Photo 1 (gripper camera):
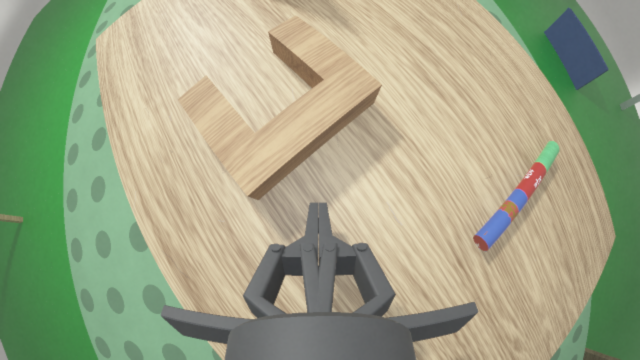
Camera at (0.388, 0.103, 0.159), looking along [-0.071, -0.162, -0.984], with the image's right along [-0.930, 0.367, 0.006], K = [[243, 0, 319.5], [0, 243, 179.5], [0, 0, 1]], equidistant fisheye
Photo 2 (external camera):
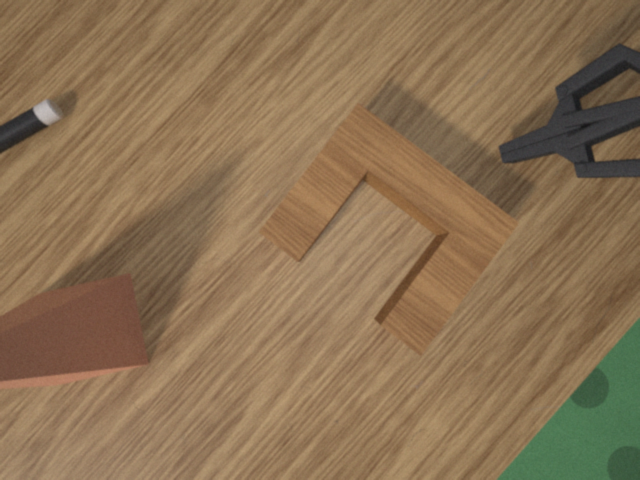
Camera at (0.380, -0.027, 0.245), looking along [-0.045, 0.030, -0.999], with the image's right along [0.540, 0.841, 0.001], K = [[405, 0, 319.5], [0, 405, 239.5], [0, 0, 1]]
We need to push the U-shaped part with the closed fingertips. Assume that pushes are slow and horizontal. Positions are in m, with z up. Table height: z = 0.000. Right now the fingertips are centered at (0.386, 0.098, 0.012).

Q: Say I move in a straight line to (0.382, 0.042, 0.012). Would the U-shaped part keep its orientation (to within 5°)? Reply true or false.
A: true

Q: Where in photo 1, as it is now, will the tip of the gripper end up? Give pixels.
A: (292, 130)

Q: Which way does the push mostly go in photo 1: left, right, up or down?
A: up

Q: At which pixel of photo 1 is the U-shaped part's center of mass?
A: (282, 103)
